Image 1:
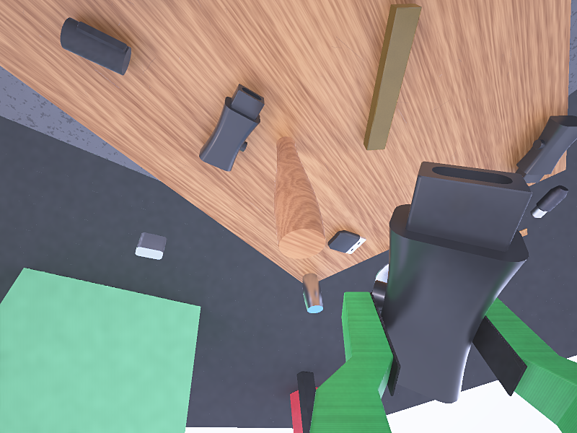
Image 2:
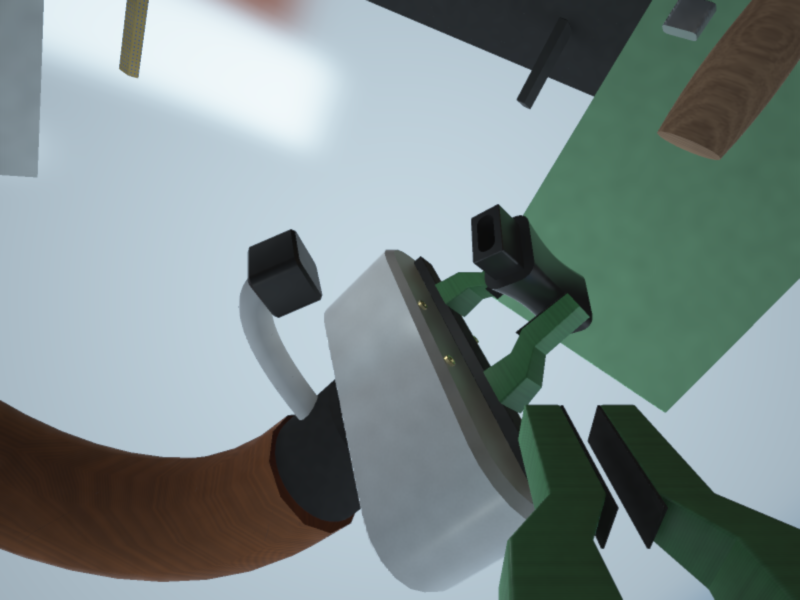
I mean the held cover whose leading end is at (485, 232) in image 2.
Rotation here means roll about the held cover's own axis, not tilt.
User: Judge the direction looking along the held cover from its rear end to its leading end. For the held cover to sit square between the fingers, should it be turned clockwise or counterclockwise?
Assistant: clockwise
